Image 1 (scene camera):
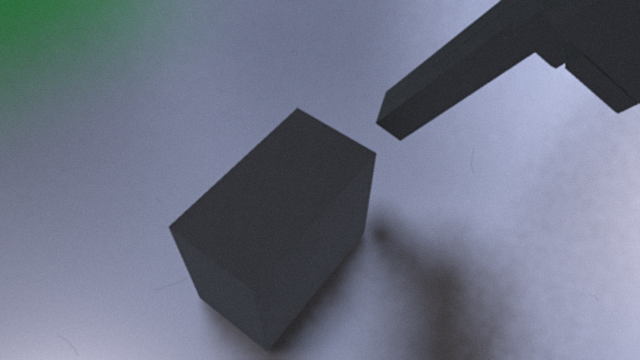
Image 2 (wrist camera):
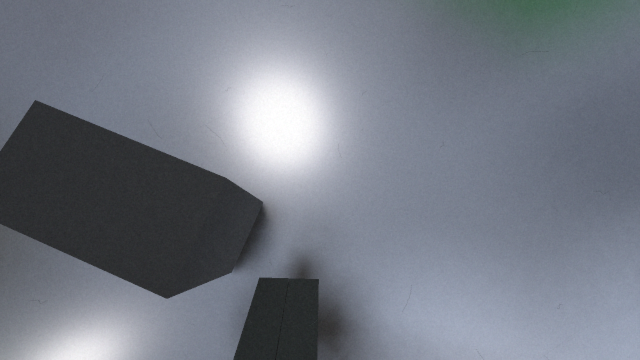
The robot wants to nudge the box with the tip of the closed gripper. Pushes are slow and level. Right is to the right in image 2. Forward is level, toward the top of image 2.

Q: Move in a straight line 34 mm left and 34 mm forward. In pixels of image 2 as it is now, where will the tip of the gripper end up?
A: (198, 197)

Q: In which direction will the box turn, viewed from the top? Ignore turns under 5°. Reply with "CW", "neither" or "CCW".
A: CCW
